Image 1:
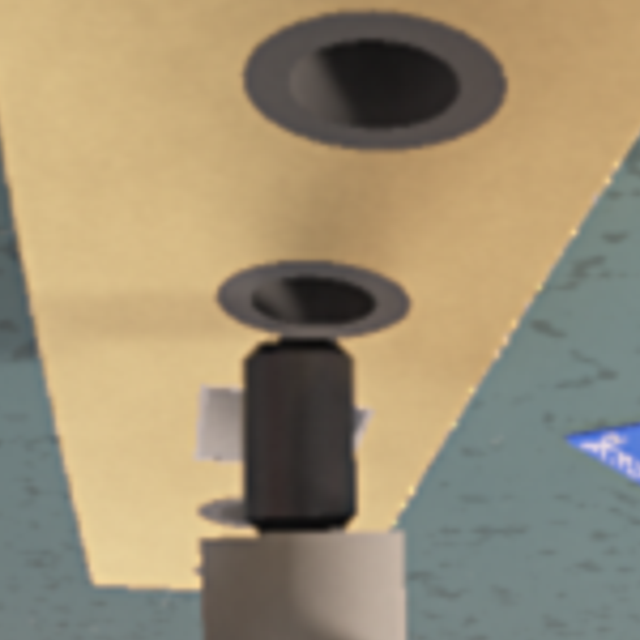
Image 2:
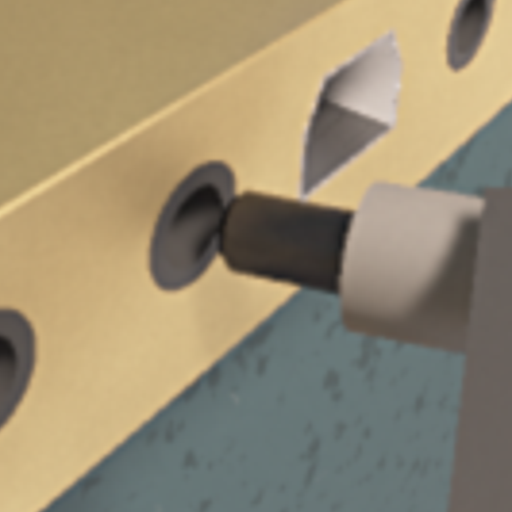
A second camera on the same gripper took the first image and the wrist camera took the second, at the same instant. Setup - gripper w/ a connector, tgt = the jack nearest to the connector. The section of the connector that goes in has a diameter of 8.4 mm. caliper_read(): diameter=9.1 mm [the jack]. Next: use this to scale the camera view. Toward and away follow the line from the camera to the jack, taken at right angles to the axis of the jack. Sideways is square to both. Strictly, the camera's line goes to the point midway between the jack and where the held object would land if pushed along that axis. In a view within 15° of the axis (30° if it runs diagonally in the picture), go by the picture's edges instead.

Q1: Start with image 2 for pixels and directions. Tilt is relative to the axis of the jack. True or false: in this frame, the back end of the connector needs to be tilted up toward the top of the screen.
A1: False
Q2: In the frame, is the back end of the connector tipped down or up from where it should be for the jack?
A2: up
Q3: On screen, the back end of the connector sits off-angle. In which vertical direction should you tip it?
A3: Down
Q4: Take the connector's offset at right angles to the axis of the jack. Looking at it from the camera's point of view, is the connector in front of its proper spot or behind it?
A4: behind
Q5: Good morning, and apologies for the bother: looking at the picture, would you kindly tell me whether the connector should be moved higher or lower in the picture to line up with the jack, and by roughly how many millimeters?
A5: Lower, by 1.3 mm
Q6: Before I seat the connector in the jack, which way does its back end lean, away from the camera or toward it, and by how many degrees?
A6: Away from the camera, by 6 degrees.
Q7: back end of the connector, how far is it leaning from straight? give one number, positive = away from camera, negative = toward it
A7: +6°
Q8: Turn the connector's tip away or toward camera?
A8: away
